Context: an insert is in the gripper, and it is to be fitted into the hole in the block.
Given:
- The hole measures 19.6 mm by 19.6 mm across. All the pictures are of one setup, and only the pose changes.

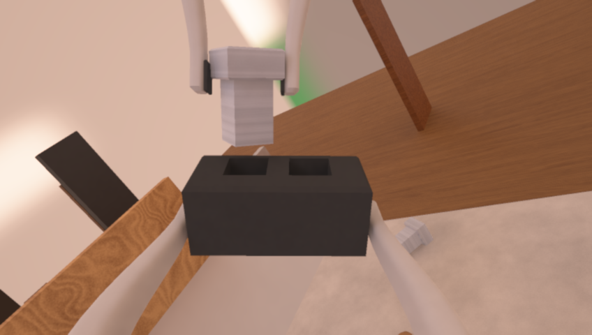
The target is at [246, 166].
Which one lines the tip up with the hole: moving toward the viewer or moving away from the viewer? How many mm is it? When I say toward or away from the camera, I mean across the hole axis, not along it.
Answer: 10.2 mm toward

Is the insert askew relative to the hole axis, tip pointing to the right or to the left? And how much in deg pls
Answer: 2° left

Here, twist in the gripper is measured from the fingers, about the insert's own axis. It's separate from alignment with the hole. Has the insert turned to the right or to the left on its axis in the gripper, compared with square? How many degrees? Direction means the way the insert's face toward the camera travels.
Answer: 29° right

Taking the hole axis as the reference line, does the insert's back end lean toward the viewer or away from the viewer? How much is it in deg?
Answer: 10° away

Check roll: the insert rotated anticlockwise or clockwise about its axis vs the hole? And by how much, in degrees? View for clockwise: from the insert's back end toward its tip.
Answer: 29° anticlockwise

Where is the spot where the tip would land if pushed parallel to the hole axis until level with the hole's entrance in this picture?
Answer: [248, 157]

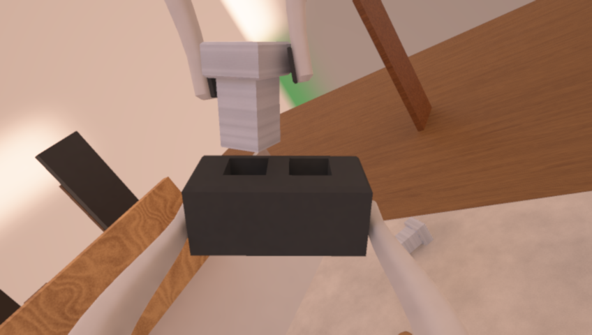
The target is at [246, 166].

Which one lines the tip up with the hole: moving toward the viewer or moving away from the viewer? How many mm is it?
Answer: 5.2 mm away

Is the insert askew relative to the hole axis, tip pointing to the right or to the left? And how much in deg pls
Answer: 0°

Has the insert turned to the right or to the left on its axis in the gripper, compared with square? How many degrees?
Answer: 26° left

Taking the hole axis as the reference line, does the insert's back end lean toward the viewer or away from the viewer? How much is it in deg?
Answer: 5° away

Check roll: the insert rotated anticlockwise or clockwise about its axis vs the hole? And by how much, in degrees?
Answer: 26° clockwise

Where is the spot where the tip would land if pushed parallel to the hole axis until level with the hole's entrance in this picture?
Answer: [252, 170]

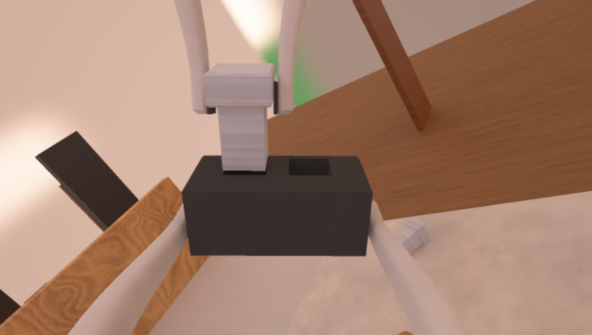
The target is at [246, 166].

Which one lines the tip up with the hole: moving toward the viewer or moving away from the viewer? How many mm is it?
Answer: 0.0 mm

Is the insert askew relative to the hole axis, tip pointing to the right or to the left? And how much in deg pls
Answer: 0°

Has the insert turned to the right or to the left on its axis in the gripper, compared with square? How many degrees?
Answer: 0°

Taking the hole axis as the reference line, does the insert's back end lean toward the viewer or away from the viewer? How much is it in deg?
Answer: 0°

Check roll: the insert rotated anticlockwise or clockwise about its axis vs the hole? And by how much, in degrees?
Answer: 0°

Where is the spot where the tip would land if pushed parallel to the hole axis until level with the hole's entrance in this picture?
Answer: [246, 166]

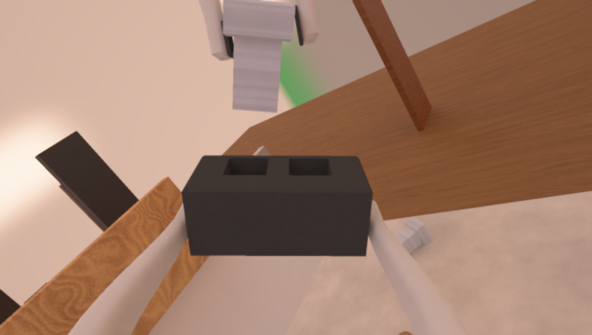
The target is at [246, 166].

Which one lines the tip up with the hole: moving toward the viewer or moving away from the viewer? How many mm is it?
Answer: 3.6 mm toward

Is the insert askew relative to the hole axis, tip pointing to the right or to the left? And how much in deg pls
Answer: 5° left

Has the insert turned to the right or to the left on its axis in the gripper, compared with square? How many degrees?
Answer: 2° right

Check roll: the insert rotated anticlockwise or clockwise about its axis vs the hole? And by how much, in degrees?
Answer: 2° anticlockwise

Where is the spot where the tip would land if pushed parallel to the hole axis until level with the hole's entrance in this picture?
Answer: [258, 162]

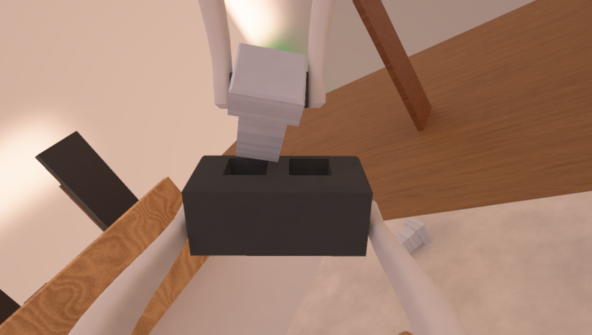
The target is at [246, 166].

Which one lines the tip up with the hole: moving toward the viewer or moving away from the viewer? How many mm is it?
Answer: 0.4 mm toward

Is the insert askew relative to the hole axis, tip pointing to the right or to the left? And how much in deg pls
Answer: 6° left

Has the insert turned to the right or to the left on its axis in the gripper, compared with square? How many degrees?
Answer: 3° left

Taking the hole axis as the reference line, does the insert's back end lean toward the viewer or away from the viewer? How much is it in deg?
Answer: 32° toward

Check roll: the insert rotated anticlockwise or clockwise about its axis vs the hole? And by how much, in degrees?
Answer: 0°

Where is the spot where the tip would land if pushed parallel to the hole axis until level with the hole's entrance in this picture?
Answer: [259, 165]

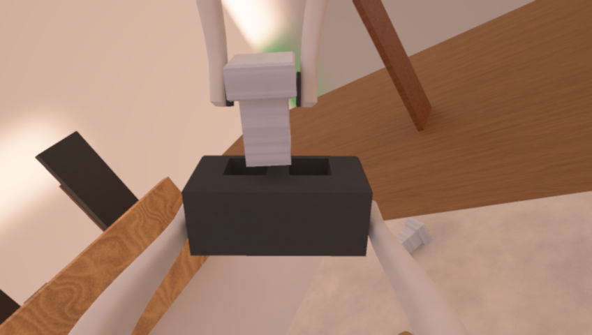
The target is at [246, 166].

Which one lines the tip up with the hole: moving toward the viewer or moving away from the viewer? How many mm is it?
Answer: 6.6 mm away

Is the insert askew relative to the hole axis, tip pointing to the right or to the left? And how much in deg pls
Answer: 3° right

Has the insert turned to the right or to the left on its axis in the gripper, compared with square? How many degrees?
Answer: 0°

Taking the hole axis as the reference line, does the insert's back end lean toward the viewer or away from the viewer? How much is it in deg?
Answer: 1° toward

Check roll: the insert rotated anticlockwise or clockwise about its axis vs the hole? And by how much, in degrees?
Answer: 0°

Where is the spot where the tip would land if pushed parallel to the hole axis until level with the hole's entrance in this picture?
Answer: [270, 171]

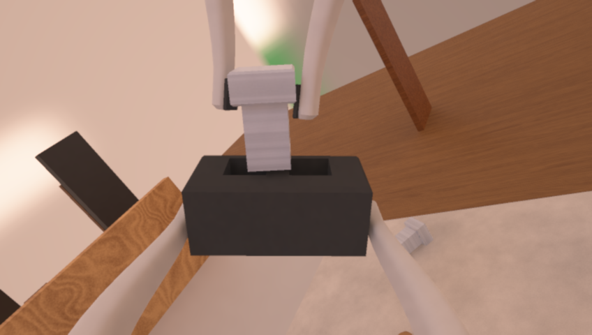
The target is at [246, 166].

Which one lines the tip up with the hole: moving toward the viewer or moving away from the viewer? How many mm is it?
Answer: 2.6 mm away

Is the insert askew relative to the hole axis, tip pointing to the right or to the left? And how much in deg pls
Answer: 3° right

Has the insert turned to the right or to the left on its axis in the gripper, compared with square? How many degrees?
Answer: 21° right

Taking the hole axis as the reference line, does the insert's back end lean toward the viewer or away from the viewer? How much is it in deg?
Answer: 5° away

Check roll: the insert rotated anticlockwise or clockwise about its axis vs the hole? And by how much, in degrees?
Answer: 1° anticlockwise

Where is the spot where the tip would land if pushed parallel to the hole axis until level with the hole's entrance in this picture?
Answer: [270, 167]

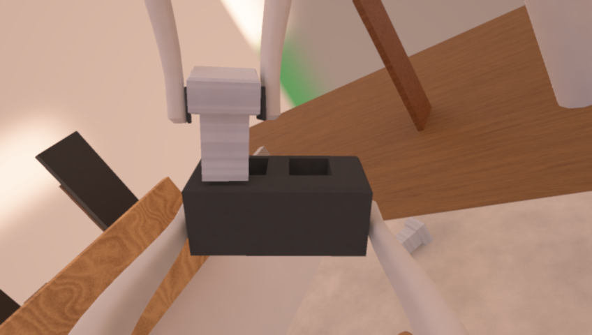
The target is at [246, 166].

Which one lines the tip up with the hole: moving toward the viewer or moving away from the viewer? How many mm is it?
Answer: 9.1 mm away

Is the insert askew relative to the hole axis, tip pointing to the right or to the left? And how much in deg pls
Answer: 4° left

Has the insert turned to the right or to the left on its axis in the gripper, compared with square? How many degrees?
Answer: 10° left

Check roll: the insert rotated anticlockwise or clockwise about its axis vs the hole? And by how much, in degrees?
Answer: 9° anticlockwise

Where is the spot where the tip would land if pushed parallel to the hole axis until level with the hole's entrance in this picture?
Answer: [226, 175]
